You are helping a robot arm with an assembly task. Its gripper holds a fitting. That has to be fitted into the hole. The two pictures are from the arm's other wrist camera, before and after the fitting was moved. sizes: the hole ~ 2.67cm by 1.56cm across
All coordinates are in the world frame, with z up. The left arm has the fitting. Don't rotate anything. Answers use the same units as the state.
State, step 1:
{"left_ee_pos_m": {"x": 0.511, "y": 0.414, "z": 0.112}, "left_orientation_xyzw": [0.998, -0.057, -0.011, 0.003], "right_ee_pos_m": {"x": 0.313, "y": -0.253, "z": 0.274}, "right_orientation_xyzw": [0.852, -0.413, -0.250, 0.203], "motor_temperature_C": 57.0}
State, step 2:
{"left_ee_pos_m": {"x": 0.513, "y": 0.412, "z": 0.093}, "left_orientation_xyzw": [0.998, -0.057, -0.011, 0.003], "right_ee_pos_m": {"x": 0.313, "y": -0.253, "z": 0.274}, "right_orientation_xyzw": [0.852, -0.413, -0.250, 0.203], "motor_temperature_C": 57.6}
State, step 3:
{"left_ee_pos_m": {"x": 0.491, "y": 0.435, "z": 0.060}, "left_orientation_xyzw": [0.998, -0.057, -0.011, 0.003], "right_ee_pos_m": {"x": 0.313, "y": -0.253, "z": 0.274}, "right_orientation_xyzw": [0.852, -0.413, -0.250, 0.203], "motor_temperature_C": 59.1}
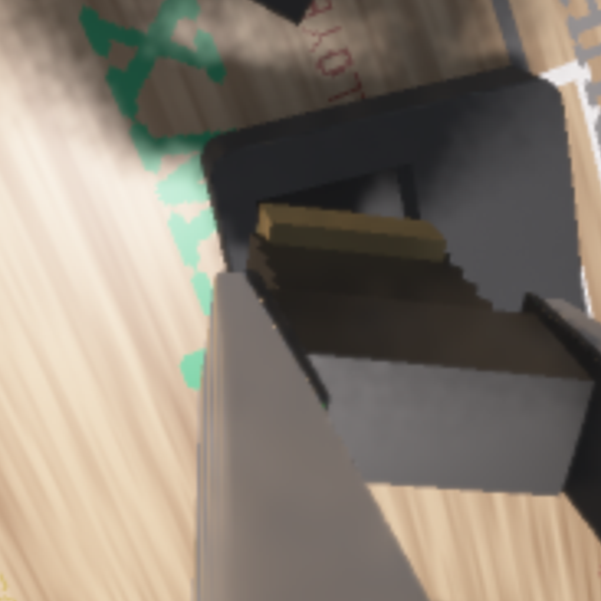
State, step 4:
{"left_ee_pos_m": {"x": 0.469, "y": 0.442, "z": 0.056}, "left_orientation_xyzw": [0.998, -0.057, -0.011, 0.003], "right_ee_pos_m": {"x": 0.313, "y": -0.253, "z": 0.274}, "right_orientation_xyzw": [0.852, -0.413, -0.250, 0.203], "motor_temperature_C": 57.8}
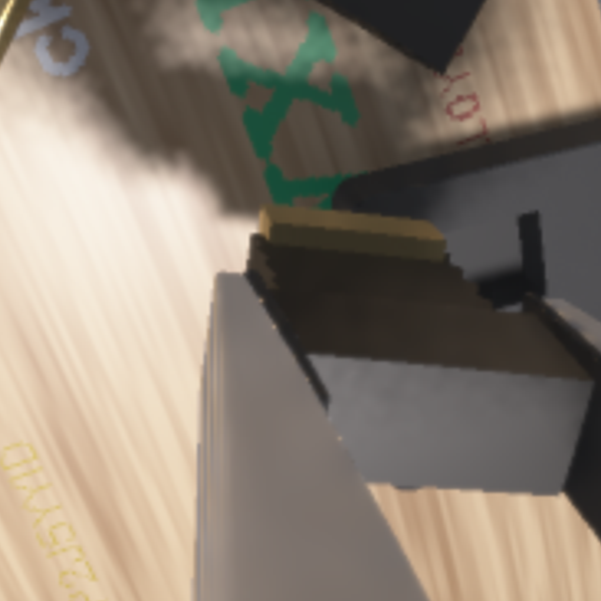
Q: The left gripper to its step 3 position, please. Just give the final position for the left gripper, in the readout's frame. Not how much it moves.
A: {"x": 0.491, "y": 0.435, "z": 0.060}

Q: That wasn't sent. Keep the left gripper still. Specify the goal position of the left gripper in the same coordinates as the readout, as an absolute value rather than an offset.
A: {"x": 0.469, "y": 0.442, "z": 0.056}
